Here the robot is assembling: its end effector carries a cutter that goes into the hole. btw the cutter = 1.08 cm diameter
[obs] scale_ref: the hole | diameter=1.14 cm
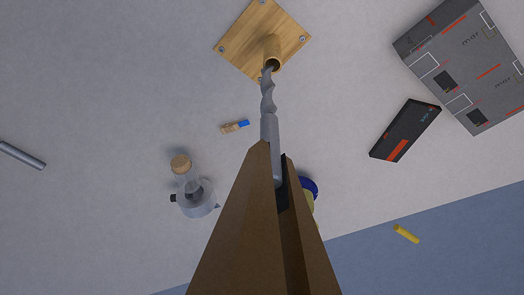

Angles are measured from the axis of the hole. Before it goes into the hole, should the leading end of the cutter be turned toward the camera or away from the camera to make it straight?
toward

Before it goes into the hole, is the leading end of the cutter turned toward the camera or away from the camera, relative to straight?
away

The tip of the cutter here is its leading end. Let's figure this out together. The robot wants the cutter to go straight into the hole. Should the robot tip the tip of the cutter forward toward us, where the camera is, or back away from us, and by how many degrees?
Forward toward us, 2 degrees.

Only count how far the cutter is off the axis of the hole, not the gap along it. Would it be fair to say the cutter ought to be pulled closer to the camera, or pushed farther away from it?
pulled

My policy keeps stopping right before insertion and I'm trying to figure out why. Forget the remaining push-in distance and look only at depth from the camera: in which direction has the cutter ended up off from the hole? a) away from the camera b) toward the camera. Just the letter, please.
a

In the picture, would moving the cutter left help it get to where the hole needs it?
No

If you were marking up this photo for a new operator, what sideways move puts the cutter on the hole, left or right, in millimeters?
Right, 4 mm

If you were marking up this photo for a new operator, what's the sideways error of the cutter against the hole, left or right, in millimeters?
Left, 4 mm

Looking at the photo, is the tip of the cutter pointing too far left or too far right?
It's pointing too far left.

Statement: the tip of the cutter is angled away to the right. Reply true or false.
false

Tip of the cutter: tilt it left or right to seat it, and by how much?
Right by 2°
